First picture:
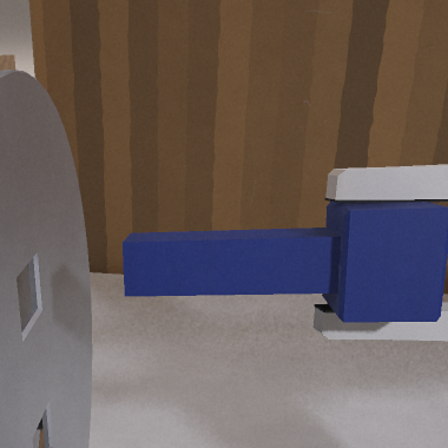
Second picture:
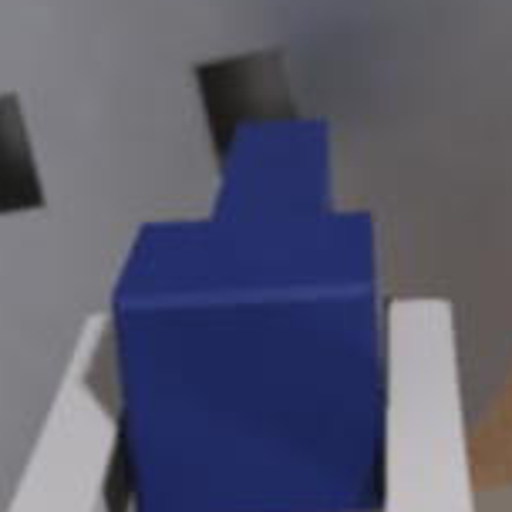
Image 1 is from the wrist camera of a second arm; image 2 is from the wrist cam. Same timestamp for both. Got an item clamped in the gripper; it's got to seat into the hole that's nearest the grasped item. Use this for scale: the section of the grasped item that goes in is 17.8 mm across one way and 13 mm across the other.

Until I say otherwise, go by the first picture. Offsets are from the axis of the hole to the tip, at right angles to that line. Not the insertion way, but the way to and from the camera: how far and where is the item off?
1 mm too far from the camera

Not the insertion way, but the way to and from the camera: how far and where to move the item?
1 mm closer to the camera

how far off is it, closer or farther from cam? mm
farther, 1 mm

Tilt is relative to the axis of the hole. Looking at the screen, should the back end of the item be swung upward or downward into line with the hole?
downward

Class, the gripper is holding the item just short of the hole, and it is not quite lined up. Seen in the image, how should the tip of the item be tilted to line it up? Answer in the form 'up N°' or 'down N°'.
up 2°

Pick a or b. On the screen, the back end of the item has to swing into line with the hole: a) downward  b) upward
a

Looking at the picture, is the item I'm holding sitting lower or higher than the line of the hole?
higher

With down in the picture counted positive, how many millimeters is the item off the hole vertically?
-8 mm

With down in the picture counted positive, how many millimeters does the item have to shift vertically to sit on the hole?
8 mm
